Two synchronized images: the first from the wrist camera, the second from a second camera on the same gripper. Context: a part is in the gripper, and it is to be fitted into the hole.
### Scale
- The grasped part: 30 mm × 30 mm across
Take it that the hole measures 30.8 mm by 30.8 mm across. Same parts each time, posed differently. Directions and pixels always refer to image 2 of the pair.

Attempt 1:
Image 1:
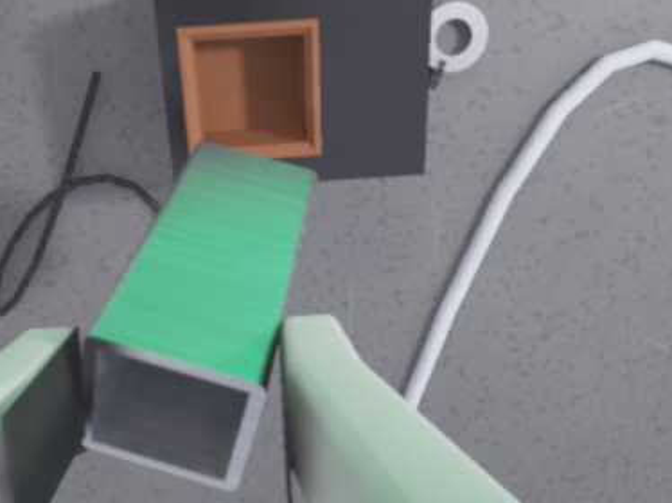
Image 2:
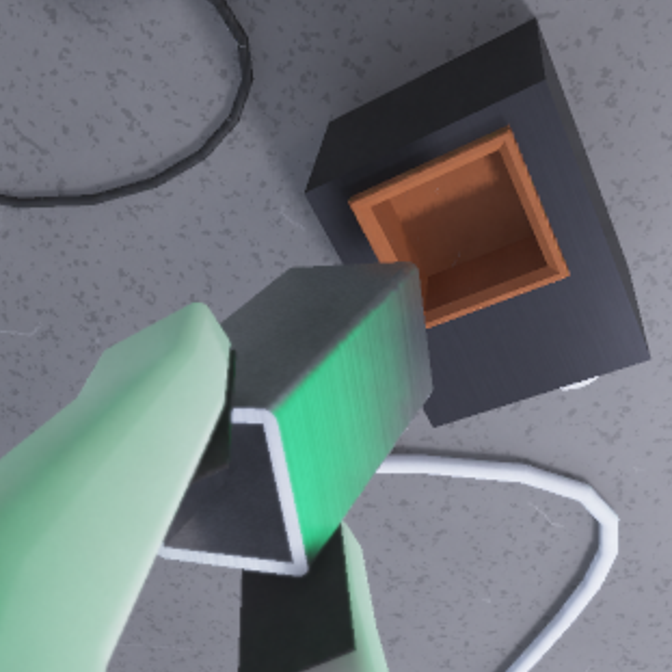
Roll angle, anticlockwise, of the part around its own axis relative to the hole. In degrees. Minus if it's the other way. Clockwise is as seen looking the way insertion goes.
-15
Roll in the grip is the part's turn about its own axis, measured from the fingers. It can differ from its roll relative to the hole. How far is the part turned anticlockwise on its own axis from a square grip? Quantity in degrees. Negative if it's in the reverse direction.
-15
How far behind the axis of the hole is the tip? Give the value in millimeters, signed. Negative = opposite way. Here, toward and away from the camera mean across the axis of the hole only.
7.7
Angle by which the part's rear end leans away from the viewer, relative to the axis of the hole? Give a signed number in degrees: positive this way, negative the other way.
-7

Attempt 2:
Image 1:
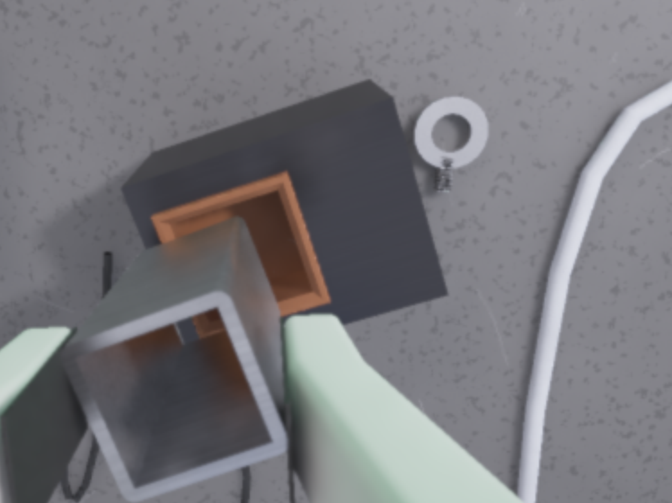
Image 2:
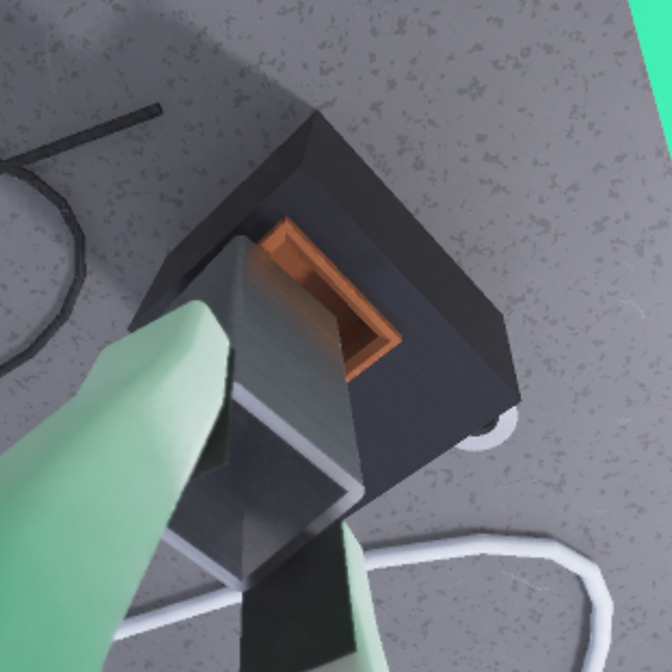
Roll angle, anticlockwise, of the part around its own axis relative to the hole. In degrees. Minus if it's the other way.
2
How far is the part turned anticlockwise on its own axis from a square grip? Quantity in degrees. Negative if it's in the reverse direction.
18
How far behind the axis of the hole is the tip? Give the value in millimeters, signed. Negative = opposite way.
-3.4
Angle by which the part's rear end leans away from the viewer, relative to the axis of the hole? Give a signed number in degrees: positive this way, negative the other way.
-4
